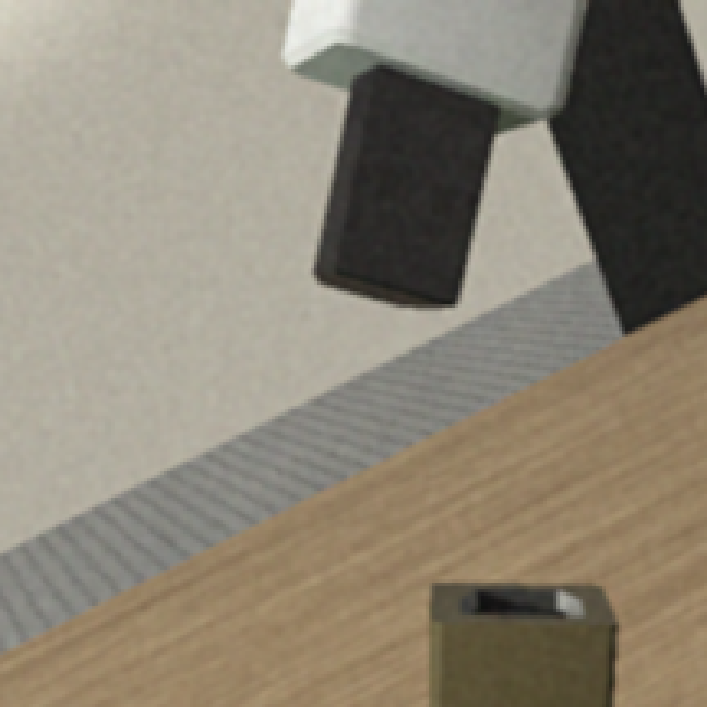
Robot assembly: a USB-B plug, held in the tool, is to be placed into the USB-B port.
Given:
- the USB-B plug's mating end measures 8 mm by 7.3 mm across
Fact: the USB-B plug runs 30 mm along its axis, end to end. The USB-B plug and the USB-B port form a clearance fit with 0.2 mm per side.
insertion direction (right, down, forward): [-0.02, 0.94, 0.34]
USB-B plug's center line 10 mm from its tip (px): [411, 126]
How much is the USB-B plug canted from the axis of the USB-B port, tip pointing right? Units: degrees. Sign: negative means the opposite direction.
-11
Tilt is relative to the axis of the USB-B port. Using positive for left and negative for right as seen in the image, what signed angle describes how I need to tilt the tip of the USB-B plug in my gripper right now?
-11°
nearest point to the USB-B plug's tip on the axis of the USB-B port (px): [531, 290]
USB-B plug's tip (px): [376, 293]
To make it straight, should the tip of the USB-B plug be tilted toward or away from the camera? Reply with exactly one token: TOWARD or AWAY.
AWAY
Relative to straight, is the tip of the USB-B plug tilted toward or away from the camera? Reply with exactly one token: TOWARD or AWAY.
TOWARD
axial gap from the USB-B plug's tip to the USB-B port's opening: 20.7 mm
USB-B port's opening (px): [520, 602]
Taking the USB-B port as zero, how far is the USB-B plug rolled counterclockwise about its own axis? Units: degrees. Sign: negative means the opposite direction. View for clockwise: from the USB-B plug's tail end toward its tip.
20
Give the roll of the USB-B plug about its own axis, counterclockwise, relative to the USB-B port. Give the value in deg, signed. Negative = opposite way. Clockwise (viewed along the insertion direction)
20
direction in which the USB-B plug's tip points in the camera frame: [-0.22, 0.96, 0.15]
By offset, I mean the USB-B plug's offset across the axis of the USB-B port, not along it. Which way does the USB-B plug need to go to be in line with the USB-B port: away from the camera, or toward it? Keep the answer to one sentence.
It needs to go away from the camera.
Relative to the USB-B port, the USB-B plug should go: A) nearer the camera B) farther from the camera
B
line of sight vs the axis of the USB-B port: 76°
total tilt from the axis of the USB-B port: 16°
